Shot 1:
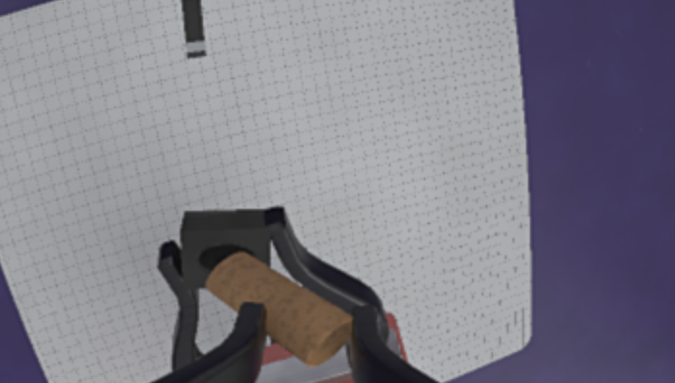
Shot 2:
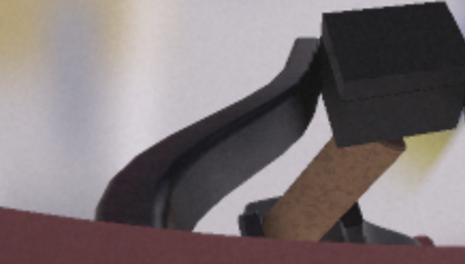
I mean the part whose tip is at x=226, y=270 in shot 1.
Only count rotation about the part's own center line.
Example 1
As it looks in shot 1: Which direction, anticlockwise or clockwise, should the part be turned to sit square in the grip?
Clockwise

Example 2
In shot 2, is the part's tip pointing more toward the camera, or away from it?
Toward

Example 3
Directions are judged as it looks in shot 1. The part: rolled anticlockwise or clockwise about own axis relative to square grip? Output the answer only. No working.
Anticlockwise

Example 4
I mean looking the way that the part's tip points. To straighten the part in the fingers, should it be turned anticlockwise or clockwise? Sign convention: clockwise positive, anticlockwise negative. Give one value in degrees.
26.8

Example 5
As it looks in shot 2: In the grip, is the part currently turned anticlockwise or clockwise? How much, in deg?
Clockwise, 26.8°
